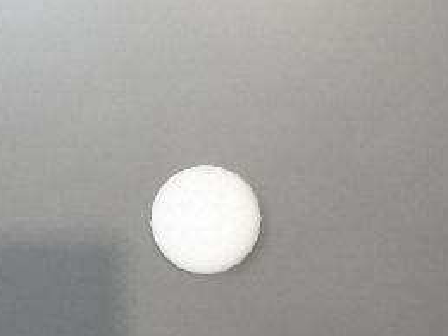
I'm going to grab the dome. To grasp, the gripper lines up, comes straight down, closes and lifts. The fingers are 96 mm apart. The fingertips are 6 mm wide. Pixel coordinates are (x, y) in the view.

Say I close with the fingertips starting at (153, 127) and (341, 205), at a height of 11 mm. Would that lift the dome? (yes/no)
no
